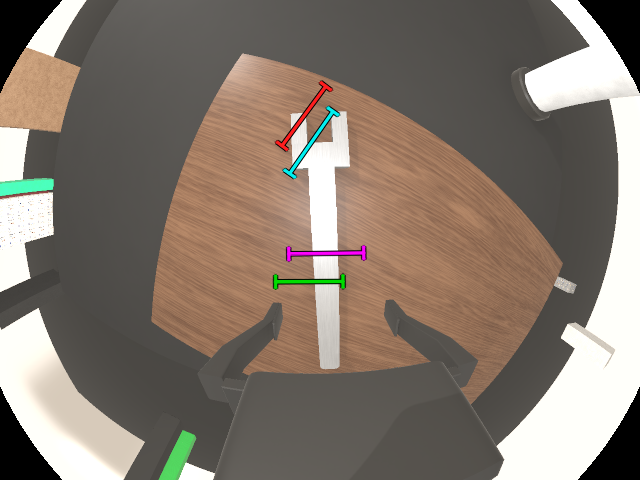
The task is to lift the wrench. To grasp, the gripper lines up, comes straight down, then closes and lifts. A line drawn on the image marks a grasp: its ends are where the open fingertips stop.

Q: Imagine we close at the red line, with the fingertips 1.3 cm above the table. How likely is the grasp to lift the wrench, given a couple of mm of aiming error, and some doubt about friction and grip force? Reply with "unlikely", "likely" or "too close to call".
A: unlikely
